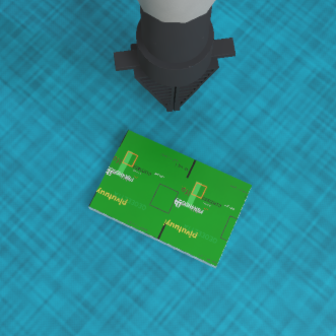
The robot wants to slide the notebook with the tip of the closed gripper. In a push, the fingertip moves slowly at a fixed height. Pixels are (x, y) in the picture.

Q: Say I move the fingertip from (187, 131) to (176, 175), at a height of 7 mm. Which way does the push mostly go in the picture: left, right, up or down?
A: down

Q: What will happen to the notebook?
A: It slides along with almost no turn.
